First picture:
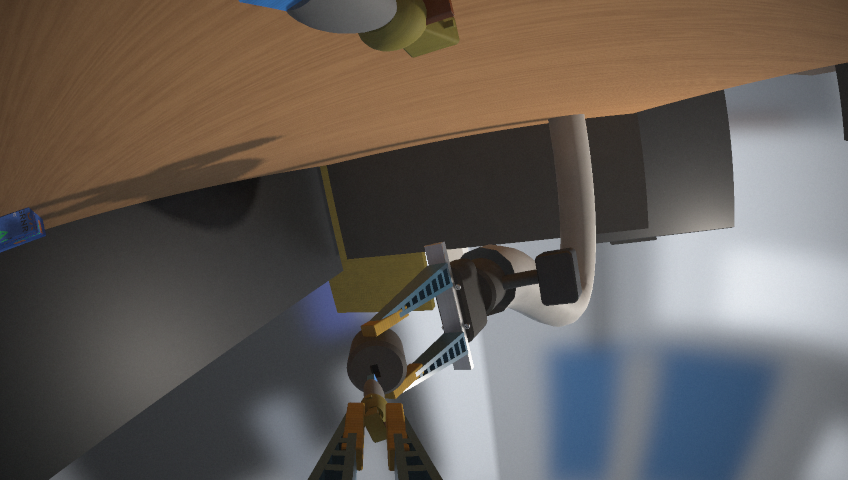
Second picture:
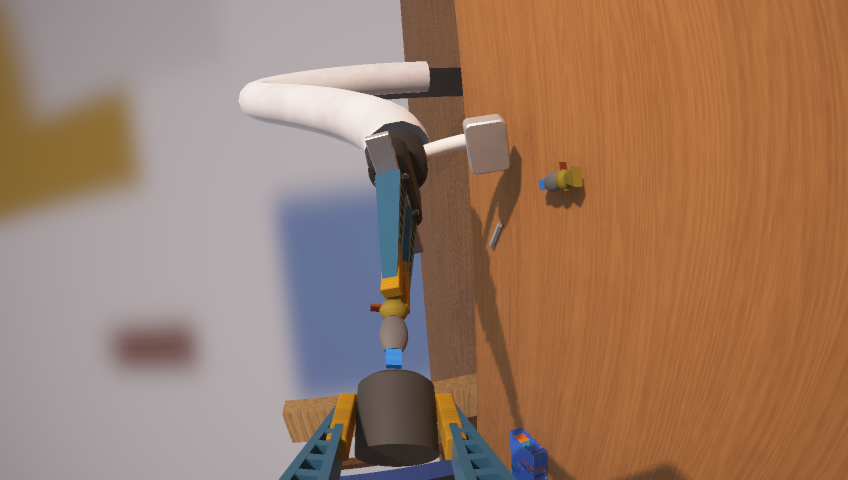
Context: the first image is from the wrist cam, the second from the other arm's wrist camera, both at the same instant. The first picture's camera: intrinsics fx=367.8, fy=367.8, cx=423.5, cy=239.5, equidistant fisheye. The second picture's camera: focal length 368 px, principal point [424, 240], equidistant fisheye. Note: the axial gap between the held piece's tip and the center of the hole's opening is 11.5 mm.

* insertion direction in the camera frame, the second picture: [0.05, 0.64, -0.77]
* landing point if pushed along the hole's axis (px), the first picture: [373, 372]
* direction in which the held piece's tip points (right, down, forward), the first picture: [-0.15, -0.02, 0.99]
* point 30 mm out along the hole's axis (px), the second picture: [394, 334]
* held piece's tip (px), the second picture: [393, 366]

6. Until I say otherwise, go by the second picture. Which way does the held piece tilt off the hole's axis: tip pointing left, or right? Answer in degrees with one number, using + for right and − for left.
0
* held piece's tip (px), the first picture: [373, 380]
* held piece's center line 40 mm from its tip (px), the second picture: [393, 303]
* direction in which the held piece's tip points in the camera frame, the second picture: [0.05, 0.66, -0.75]

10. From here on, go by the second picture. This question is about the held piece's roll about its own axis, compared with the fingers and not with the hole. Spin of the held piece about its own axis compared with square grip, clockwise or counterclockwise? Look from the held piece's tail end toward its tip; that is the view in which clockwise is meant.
counterclockwise
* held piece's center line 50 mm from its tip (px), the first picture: [375, 425]
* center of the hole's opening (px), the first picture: [375, 371]
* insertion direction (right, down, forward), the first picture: [-0.12, -0.03, 0.99]
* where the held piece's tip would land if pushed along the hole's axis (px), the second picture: [393, 387]

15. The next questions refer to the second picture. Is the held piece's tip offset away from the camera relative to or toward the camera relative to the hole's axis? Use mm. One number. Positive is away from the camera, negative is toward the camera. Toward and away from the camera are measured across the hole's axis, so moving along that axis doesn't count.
1.3

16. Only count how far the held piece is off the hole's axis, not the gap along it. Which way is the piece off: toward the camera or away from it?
Away from the camera, 1.3 mm.
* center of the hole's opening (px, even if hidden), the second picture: [394, 386]

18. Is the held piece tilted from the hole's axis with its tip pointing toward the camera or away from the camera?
away

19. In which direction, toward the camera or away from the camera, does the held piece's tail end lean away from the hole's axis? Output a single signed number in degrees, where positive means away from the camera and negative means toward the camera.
-2
